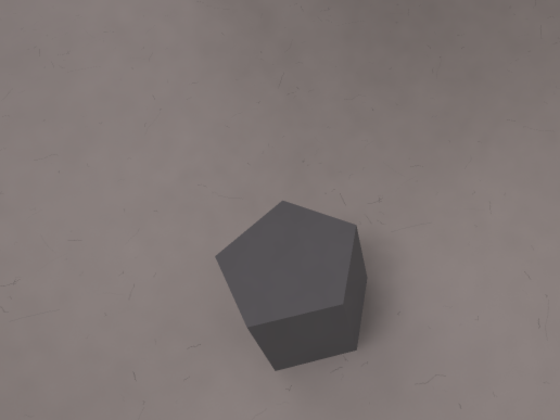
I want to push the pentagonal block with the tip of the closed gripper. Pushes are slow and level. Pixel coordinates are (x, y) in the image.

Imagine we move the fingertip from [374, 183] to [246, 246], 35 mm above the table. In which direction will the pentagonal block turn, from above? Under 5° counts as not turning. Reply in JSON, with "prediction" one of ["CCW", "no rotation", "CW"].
{"prediction": "CCW"}
